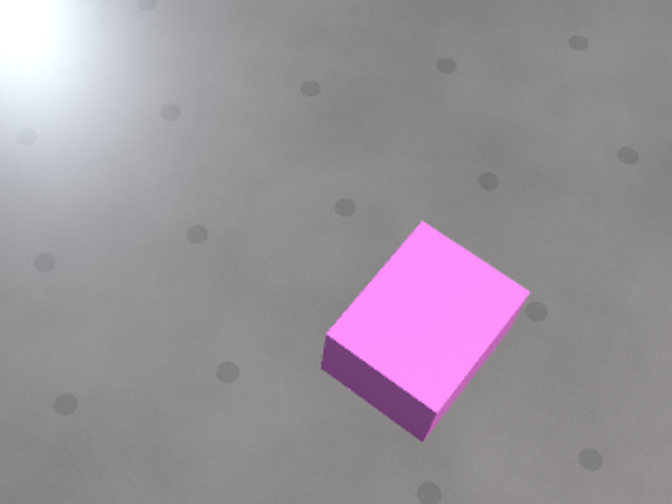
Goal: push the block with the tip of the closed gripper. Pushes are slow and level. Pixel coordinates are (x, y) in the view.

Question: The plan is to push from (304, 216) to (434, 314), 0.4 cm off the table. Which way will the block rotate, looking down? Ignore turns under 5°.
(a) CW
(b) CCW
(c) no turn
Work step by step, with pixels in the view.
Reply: In the view, it goes mostly right.
The center of mass is at (422, 331). Projected to the push's height, it's at (418, 342).
The push's line passes above the center of mass.
Pushing right, above the center of mass, turns it clockwise.
Answer: a
